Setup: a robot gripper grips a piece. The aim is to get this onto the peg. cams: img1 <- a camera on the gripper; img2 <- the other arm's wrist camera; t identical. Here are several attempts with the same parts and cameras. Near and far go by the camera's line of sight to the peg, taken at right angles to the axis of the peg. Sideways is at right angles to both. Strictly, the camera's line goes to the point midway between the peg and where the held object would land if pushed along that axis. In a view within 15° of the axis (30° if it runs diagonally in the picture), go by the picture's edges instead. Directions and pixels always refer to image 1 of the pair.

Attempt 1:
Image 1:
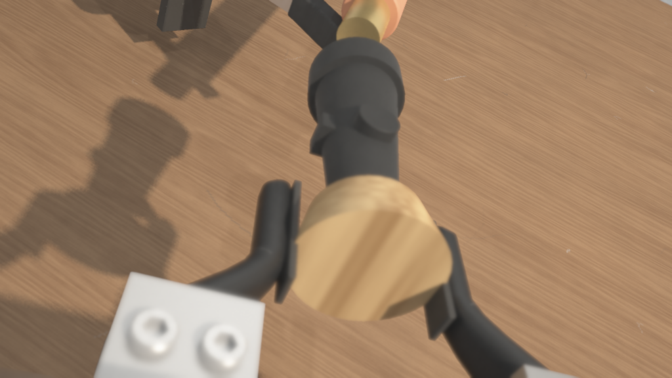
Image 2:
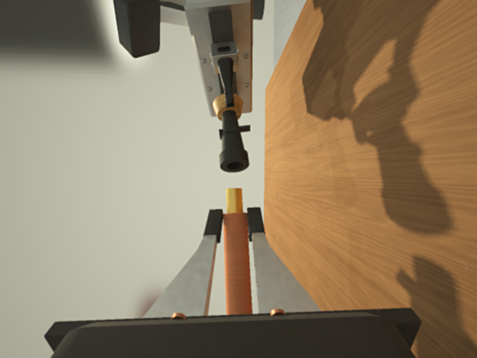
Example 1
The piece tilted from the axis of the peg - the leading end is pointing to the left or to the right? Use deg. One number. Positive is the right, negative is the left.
-13
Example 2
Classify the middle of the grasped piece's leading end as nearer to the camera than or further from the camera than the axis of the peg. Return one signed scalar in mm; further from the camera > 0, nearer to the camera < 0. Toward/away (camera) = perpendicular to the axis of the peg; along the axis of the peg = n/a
1.4
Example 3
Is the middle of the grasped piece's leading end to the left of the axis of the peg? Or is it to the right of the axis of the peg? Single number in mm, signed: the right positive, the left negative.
3.9
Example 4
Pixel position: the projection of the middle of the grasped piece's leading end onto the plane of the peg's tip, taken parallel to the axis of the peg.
[368, 48]

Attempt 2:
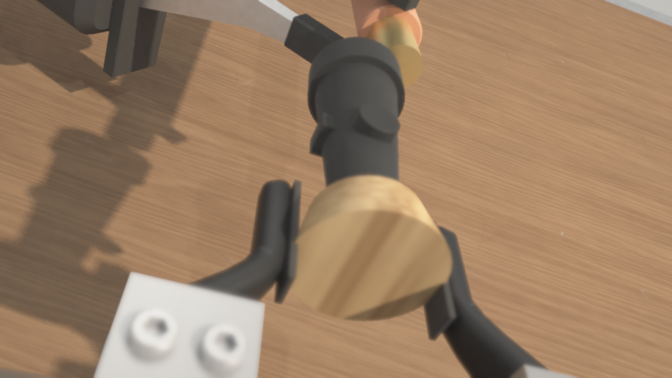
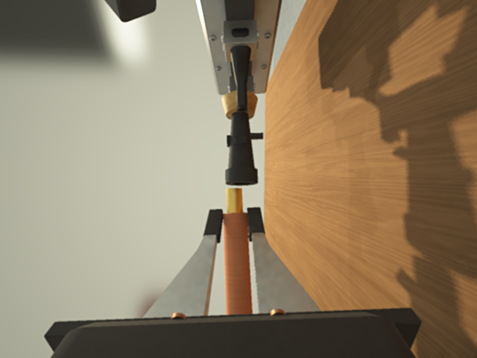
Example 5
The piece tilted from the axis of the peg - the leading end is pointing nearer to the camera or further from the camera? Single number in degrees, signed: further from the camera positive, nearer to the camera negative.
0
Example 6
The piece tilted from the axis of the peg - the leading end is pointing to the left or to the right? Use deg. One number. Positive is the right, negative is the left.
2
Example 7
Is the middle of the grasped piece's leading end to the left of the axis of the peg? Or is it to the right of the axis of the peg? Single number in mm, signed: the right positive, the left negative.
-12.1
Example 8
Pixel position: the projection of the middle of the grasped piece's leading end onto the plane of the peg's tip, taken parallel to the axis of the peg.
[354, 75]

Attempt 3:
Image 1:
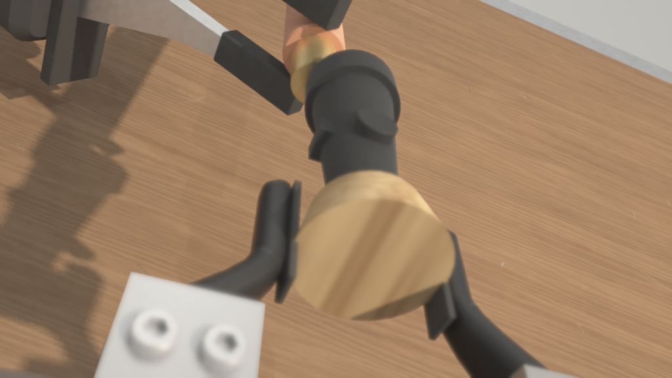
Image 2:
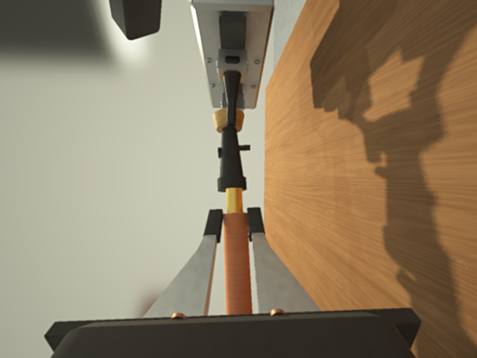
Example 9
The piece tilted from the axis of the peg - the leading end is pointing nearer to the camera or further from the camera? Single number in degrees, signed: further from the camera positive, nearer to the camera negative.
1
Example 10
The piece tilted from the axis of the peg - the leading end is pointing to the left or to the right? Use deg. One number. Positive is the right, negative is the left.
0
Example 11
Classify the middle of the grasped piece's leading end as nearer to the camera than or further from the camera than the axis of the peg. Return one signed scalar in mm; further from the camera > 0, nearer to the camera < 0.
3.0
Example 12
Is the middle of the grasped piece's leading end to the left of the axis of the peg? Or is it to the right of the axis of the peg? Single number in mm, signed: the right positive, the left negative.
9.3
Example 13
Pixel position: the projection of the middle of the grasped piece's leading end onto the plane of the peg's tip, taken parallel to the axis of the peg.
[350, 91]
